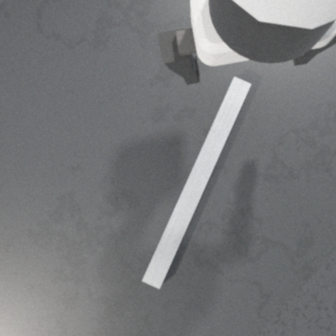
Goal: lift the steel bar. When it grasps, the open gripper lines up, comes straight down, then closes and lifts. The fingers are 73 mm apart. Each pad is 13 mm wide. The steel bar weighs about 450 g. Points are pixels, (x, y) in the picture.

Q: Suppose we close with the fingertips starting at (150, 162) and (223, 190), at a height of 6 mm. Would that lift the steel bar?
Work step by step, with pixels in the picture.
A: Way in: clear.
The fingers overlap it by 10 mm from their tips.
Width at the pads: 16 mm
Once gripped, the pads press on it head-on.
Weight: about 450 g
Center of mass: (197, 180), 1 mm horizontally from the middle of where it's gripped
The pads can hold that.
Answer: Yes.
